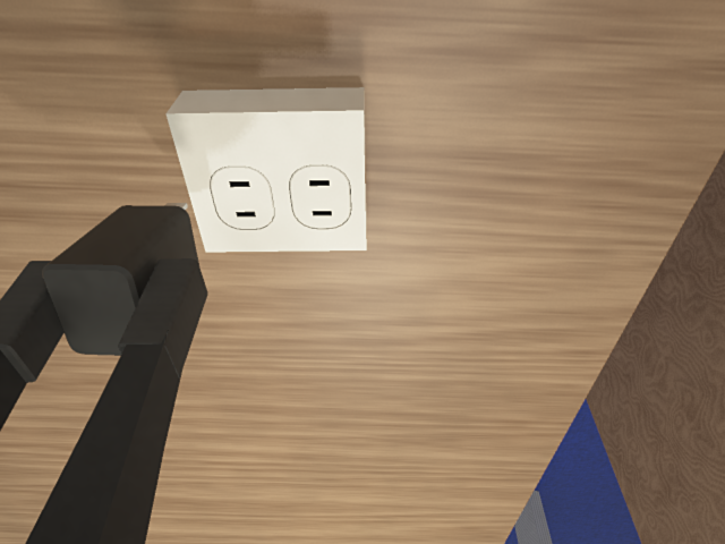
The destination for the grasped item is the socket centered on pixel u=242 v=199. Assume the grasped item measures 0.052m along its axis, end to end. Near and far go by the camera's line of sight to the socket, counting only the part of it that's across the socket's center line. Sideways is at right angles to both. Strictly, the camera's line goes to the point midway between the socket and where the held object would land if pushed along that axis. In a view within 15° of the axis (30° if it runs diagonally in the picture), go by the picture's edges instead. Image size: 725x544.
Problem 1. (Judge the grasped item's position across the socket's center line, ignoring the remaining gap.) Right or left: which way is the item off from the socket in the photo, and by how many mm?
Left, 15.3 mm
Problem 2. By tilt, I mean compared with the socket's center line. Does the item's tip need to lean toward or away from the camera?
It needs to lean toward the camera.
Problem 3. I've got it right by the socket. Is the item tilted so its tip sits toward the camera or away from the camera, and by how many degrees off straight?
Tip away from the camera, 8°
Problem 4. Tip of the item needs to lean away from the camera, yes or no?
No
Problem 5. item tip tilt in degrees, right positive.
8
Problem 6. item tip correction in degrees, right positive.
-8
